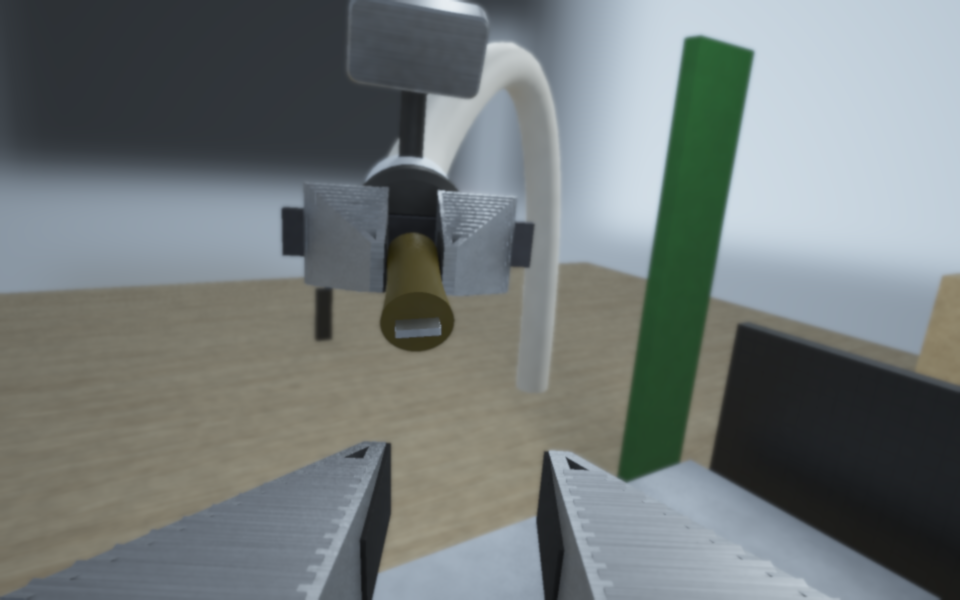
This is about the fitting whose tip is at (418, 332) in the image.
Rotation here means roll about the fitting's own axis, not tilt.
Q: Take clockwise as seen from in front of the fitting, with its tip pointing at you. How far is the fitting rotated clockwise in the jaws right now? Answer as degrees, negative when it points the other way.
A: -6
